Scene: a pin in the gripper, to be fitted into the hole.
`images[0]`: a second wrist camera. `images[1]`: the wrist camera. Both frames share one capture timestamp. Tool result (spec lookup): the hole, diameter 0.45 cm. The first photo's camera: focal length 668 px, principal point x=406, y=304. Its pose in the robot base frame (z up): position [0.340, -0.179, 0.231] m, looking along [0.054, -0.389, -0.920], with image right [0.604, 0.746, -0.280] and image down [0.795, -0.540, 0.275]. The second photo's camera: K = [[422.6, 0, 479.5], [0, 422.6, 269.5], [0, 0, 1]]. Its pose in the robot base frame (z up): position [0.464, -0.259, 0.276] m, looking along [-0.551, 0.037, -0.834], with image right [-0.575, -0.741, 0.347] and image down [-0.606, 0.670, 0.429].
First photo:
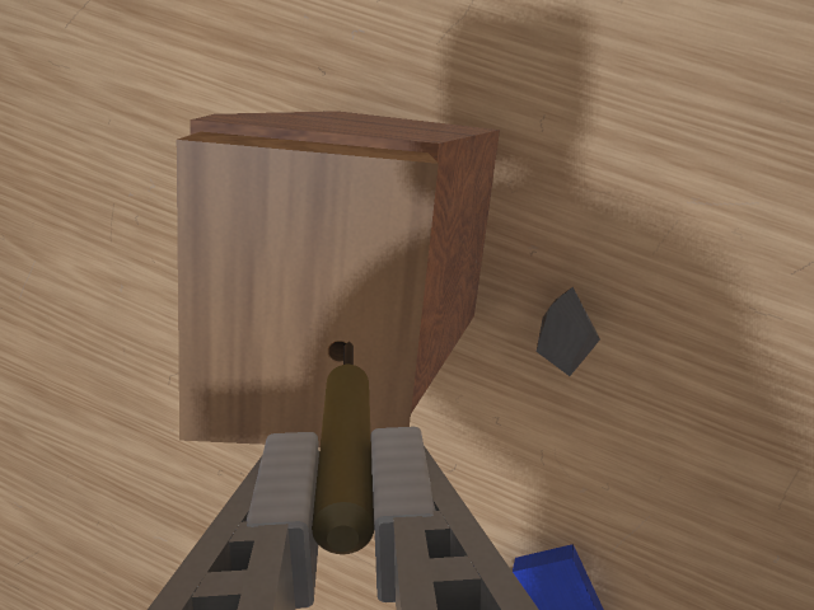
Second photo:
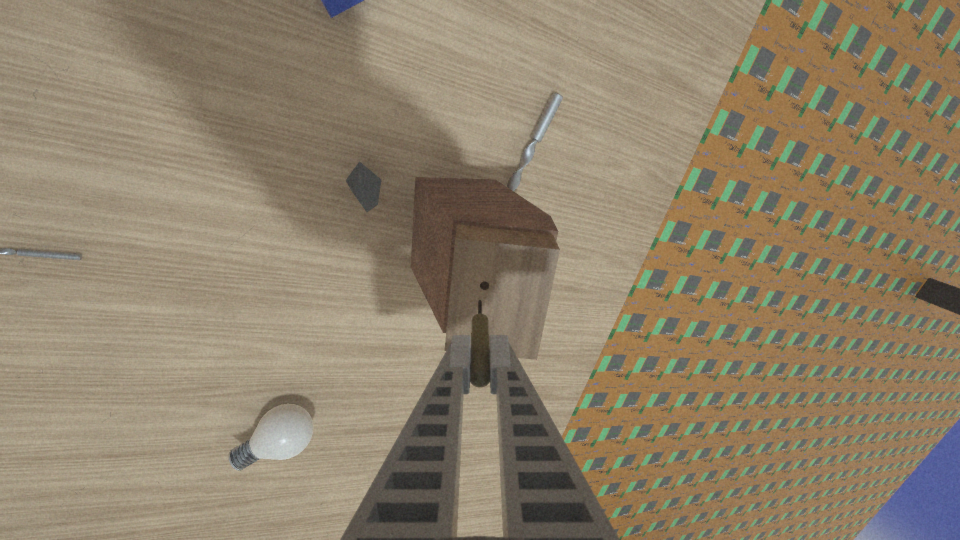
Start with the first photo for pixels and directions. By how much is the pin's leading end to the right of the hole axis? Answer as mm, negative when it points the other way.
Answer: 1.8
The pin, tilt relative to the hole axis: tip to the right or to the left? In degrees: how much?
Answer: 0°
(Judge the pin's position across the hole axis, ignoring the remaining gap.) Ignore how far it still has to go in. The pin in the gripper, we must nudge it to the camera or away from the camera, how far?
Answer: Away from the camera, 4.5 mm.
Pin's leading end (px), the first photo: x=349, y=342
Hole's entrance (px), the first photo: x=339, y=351
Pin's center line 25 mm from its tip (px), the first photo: x=347, y=400
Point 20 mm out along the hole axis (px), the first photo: x=336, y=395
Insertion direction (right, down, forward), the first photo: [-0.07, -0.32, 0.94]
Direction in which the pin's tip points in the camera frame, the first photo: [-0.07, -0.32, 0.94]
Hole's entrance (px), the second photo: x=484, y=285
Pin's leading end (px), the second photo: x=479, y=299
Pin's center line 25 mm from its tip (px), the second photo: x=479, y=328
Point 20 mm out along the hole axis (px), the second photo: x=485, y=306
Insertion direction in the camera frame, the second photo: [0.00, -0.42, 0.91]
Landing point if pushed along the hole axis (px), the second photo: x=479, y=293
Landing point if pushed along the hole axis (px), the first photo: x=349, y=331
